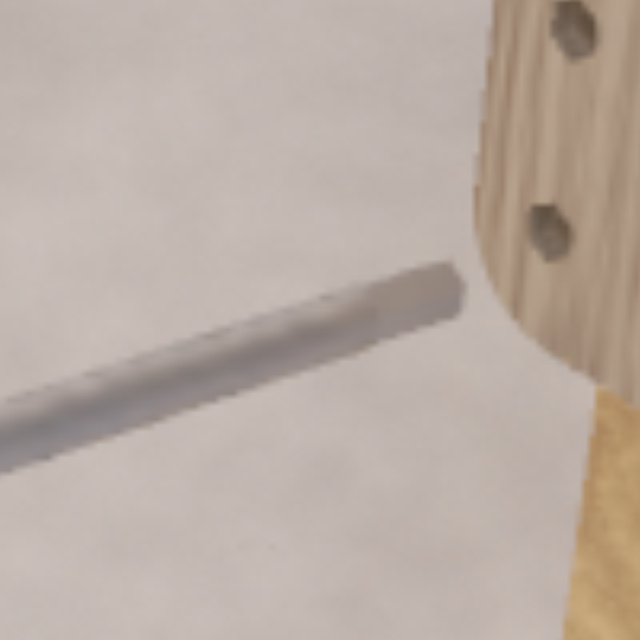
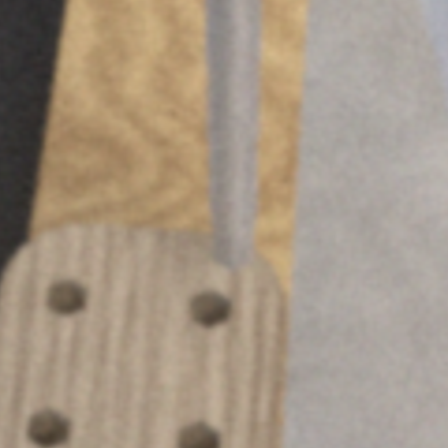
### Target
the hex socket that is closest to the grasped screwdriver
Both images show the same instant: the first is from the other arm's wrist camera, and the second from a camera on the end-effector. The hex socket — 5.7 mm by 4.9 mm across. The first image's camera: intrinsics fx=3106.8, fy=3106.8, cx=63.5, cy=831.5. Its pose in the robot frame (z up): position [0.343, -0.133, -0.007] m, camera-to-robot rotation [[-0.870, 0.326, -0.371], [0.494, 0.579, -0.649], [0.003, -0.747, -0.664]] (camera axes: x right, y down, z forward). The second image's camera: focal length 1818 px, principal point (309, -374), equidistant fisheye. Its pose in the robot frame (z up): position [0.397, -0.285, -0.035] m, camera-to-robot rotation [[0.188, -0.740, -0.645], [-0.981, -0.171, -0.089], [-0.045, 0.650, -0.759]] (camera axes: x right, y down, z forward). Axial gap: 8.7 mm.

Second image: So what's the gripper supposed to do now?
Swing the grasped screwdriver's tail end 6° to the far side, pivoting on its tip. Shift the grasped screwdriver 2.8 mm left and 2.9 mm to the near side. Then push it straight in.
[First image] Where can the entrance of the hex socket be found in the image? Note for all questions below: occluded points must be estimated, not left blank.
(549, 233)
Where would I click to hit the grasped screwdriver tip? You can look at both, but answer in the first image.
(447, 288)
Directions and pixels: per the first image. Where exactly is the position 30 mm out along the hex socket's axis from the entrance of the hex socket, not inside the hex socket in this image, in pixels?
(272, 358)
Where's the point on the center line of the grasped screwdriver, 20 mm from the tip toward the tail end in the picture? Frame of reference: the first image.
(263, 349)
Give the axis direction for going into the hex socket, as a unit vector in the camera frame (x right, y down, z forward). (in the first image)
[0.79, -0.41, 0.46]
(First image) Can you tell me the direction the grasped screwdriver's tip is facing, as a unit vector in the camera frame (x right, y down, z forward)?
[0.78, -0.33, 0.53]
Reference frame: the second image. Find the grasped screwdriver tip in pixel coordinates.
(233, 253)
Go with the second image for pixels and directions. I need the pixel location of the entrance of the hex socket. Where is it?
(210, 308)
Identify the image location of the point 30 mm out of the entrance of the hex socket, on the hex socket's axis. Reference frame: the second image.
(208, 181)
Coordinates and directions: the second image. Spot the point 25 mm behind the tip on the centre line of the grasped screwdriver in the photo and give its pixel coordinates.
(233, 160)
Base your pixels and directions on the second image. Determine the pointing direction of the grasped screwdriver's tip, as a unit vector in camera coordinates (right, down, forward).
[-0.03, 0.69, 0.72]
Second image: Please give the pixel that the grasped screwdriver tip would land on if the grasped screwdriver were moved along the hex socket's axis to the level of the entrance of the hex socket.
(233, 287)
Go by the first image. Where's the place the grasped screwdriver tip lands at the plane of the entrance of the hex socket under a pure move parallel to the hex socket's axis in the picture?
(523, 253)
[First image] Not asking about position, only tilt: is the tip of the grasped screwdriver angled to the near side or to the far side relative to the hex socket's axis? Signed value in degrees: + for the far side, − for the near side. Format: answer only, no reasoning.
4
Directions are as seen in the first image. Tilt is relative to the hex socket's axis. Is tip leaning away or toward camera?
away
